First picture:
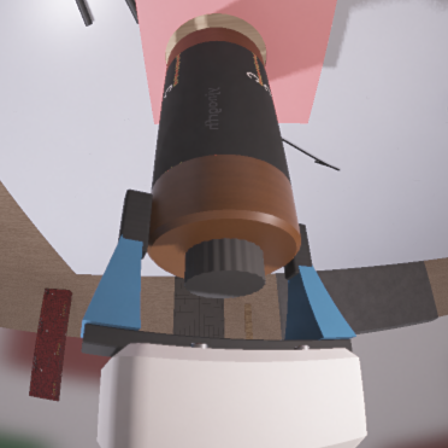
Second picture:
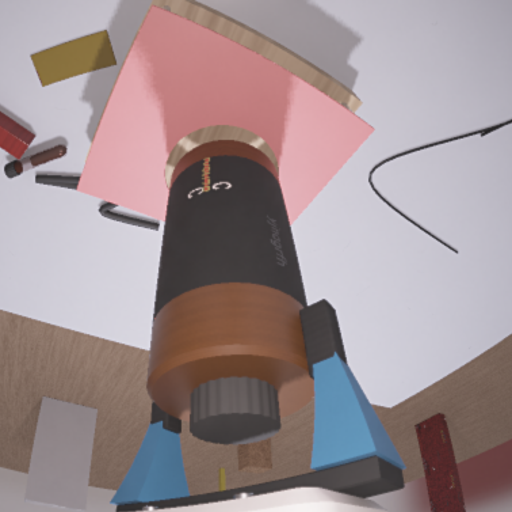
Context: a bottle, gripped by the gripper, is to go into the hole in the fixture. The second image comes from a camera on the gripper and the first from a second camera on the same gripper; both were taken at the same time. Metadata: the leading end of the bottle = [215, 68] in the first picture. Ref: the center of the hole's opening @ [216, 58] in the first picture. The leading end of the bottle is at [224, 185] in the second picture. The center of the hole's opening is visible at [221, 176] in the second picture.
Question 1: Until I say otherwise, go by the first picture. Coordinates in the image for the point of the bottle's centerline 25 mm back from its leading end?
[216, 92]
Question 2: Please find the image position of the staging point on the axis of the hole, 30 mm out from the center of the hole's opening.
[217, 86]
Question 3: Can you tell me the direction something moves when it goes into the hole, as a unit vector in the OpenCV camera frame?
[0.00, -0.81, 0.59]
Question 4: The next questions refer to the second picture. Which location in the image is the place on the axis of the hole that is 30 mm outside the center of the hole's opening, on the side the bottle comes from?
[223, 207]
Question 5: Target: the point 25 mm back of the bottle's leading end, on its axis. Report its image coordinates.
[226, 212]
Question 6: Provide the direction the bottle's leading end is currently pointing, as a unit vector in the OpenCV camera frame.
[-0.01, -0.81, 0.59]
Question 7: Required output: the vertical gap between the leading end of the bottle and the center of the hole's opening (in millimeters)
7.7
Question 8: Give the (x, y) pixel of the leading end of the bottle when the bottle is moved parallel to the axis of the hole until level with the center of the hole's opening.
[224, 178]
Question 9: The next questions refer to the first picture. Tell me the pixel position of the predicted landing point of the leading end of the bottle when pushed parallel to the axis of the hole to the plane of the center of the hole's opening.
[214, 61]
